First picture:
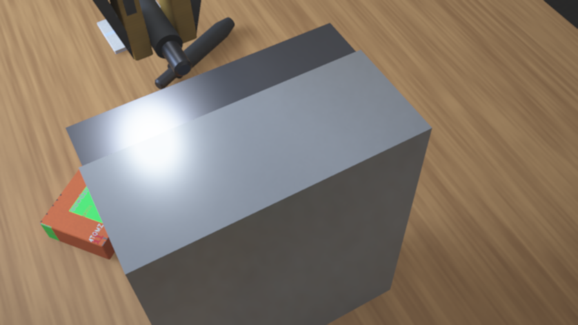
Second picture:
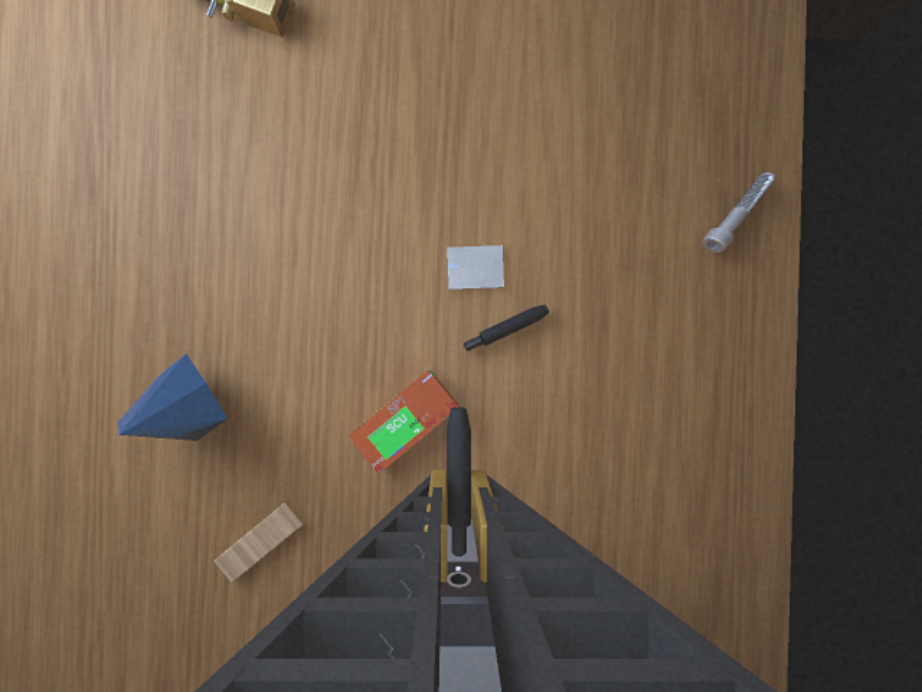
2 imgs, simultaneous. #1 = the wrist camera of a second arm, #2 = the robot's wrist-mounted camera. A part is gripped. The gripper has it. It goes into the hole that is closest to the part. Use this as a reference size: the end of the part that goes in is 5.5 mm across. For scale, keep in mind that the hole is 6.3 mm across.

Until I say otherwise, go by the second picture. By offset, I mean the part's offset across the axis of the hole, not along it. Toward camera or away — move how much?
2.2 mm away from the camera.
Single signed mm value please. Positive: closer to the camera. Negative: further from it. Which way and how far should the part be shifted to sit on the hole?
-2.2
